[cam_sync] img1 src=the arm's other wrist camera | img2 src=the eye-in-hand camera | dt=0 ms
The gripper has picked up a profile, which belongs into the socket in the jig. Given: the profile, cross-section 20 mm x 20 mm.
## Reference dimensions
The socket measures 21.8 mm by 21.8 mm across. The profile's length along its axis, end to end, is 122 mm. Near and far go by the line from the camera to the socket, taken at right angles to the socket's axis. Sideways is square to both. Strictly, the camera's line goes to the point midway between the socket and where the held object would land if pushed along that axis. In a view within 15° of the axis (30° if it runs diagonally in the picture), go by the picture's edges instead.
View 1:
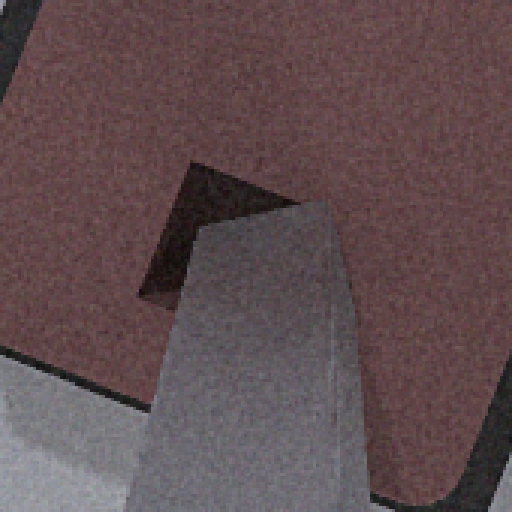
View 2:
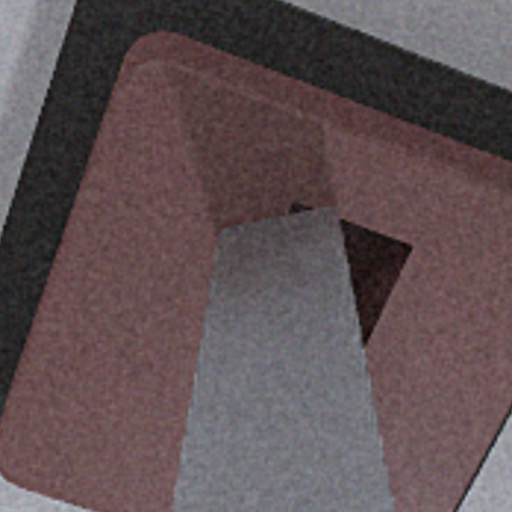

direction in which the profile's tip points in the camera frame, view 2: [0.06, -0.37, 0.93]
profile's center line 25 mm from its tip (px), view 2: (289, 322)
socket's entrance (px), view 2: (327, 281)
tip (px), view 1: (277, 278)

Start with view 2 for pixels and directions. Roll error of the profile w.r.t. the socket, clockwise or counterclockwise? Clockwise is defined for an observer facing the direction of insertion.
counterclockwise
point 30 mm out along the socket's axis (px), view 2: (347, 356)
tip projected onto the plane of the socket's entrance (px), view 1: (278, 272)
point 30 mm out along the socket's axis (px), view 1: (202, 318)
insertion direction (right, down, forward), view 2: [0.00, -0.46, 0.89]
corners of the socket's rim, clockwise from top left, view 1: (191, 159), (327, 213), (273, 351), (135, 297)
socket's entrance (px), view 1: (231, 255)
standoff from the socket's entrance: 3.2 mm

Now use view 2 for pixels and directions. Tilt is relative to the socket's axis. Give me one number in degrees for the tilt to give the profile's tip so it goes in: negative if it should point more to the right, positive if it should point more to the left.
+2°
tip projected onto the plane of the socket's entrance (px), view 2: (286, 268)
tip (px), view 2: (288, 275)

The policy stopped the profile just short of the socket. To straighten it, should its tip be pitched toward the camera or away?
Its tip should be pitched toward the camera.

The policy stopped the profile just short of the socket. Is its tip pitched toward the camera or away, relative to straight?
Its tip is pitched away from the camera.
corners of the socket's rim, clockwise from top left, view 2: (293, 201), (414, 245), (360, 357), (244, 316)
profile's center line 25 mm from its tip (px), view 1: (271, 351)

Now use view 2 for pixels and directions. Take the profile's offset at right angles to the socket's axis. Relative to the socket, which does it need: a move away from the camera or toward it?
away

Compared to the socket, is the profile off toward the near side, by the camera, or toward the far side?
Toward the near side, 4.0 mm.

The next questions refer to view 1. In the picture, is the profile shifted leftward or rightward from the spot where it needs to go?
It's shifted rightward.

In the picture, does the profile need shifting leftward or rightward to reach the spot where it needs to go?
It needs shifting leftward.

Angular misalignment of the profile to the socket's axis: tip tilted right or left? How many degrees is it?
left, 5 deg

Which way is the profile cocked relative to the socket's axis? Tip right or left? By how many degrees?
left, 5 deg
